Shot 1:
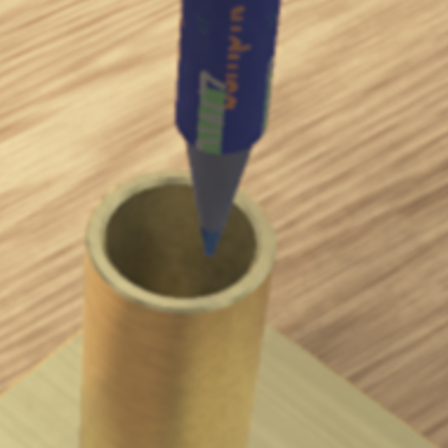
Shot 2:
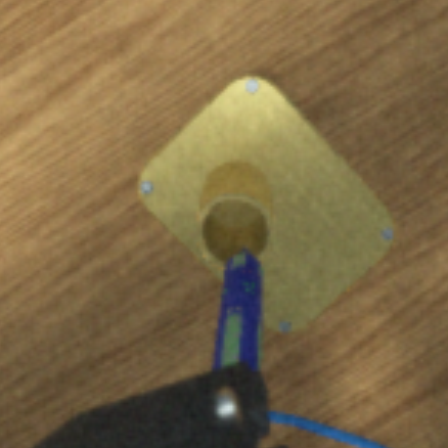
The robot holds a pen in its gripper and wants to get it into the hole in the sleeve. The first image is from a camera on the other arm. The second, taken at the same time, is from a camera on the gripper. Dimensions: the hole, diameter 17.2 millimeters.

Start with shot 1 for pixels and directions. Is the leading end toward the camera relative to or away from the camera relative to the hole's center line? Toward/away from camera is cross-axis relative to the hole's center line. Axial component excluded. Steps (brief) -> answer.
Shot 1: leading end at [209, 252], hole at [180, 236]
Shot 2: leading end at [245, 248], hole at [234, 233]
Let g be the gap along the axis, d the offset away from shot 1's camera, and s the offset to the right in shot 1
s ≈ 3.4 mm
In shot 1 it looks -1.6 mm out along the axis: 0.66 g + 0.75 d - 0.01 s = -1.6
In shot 2 it looks 3.7 mm out along the axis: 0.23 g - 0.97 d + 0.09 s = 3.7
Solving: g = 1.3 mm, d = -3.2 mm
Final answer: toward
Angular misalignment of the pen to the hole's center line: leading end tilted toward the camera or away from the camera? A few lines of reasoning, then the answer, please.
If it were straight, the pen would be seen about 41° from end-on
It's seen about 39° from end-on
Its tail end leans 41 - 39 = 2° toward the camera, so its leading end points away from the camera
Final answer: away
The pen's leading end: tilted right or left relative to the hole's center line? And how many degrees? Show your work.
Leading end at [209, 252]
30 mm back along its center line: [225, 61]
If it were straight, that would be at [230, 53]
The difference has a component of 3.8 px left
At about 10.19 px/mm, that's 3.8 / 10.19 = 0.4 mm
Its tail end leans asin(0.4 / 30) = 1° that way, so its leading end points right
Final answer: right, 1 deg
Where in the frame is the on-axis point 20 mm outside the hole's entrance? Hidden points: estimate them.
[191, 109]
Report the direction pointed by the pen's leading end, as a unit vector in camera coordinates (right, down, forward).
[-0.01, 0.66, 0.75]
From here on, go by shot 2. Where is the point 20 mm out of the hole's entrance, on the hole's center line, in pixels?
[233, 251]
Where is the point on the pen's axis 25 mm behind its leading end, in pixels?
[243, 276]
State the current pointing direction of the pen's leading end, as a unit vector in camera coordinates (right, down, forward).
[-0.06, -0.39, 0.92]
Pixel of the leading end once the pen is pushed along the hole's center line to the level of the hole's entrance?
[245, 247]
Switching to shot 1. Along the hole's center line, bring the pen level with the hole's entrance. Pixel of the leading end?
[208, 260]
